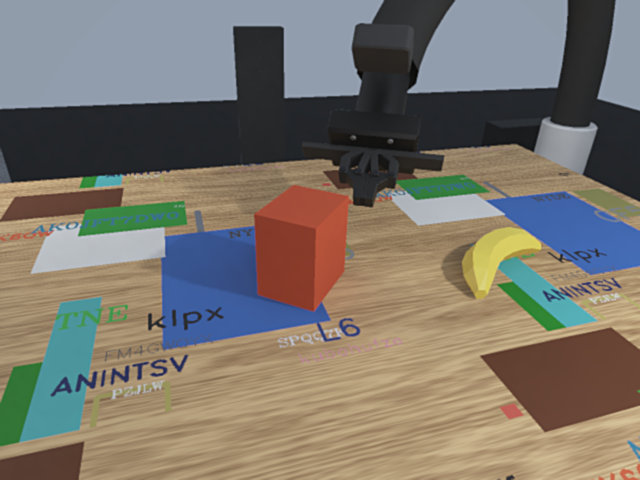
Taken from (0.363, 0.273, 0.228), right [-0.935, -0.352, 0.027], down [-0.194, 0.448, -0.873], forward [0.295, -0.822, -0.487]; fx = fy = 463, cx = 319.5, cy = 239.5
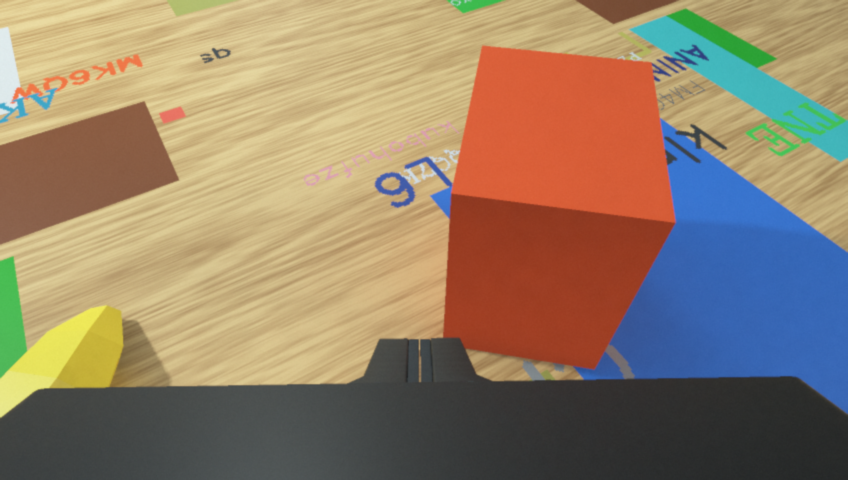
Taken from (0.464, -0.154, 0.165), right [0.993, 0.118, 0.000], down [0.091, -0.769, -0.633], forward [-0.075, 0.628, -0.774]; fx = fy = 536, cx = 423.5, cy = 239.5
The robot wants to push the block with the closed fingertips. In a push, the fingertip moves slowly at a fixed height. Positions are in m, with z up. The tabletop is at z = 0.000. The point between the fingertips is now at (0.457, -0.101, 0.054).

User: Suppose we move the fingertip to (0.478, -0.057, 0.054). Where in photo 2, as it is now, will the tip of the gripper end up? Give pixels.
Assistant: (515, 227)

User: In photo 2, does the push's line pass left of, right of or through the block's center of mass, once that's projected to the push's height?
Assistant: Through it

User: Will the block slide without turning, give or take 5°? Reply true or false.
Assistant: true
